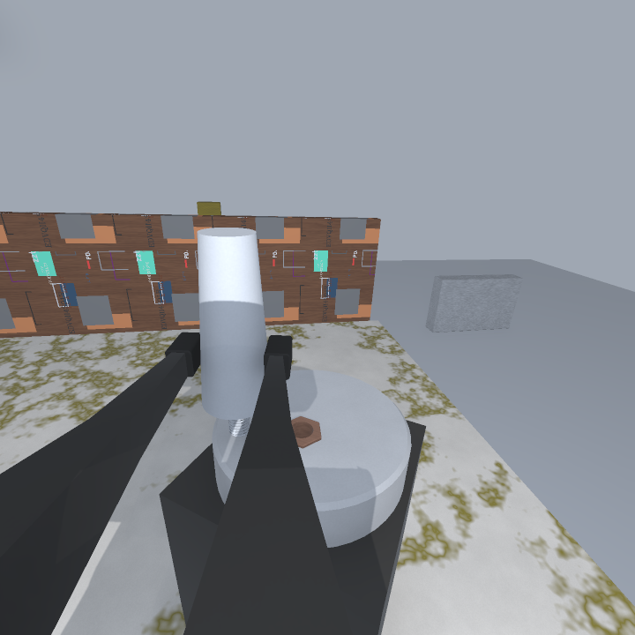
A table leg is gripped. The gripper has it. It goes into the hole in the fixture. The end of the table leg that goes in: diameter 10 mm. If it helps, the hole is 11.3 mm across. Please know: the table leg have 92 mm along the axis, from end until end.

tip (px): [239, 429]
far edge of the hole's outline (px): [300, 421]
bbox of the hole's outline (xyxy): [290, 421, 313, 438]
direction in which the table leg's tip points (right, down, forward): [-0.04, 0.92, 0.39]
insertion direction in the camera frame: [-0.04, 0.92, 0.39]
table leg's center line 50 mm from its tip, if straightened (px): [233, 335]
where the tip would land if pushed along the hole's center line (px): [240, 430]

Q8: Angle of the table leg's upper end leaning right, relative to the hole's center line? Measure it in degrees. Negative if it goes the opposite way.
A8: 0

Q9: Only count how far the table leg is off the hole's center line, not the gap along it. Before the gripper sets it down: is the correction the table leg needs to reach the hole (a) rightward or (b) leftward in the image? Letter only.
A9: a

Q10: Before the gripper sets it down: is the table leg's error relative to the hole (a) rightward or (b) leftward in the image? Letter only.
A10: b
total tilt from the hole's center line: 0 degrees
